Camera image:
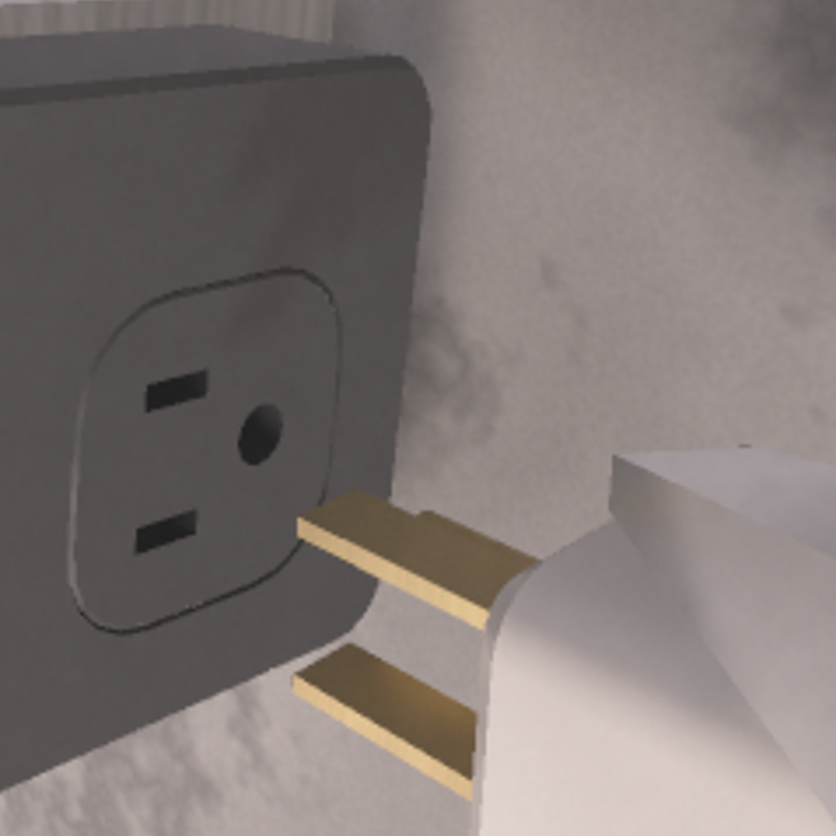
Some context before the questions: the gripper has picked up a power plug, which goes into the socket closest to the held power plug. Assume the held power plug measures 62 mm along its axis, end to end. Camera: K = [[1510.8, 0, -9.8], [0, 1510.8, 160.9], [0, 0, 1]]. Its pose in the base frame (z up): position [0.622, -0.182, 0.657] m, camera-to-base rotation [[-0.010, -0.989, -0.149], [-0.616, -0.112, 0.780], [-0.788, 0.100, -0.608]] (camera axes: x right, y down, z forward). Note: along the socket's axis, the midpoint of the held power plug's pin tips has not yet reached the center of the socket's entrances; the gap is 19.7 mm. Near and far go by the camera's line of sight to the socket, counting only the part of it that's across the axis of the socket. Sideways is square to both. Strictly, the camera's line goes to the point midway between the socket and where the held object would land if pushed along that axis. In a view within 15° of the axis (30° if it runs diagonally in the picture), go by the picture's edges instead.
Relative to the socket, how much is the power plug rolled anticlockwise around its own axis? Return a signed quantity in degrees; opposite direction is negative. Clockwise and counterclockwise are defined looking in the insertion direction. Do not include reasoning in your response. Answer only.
+6
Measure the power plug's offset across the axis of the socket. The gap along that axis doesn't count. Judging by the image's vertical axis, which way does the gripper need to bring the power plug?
Up
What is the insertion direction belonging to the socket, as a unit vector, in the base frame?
[0.09, 1.00, 0.00]
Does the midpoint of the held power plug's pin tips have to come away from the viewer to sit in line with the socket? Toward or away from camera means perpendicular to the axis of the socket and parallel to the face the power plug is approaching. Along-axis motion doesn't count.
Yes
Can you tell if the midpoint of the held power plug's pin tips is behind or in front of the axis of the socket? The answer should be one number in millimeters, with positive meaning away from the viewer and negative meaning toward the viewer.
-3.2
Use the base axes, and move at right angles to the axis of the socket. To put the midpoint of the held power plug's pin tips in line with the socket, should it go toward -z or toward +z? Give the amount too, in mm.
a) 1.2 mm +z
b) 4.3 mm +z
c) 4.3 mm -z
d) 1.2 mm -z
c
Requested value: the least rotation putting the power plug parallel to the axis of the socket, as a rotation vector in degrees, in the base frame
[0, 0, 0]
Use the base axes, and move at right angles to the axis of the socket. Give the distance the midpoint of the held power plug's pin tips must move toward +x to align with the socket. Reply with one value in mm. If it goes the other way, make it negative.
+0.9
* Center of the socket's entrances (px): [214, 448]
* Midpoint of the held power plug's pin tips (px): [366, 563]
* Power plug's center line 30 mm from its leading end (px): [771, 767]
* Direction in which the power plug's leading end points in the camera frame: [-0.61, -0.20, 0.76]
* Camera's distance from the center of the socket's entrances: 13.4 cm
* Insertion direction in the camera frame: [-0.61, -0.20, 0.76]
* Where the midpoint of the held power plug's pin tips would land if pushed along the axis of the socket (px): [178, 469]
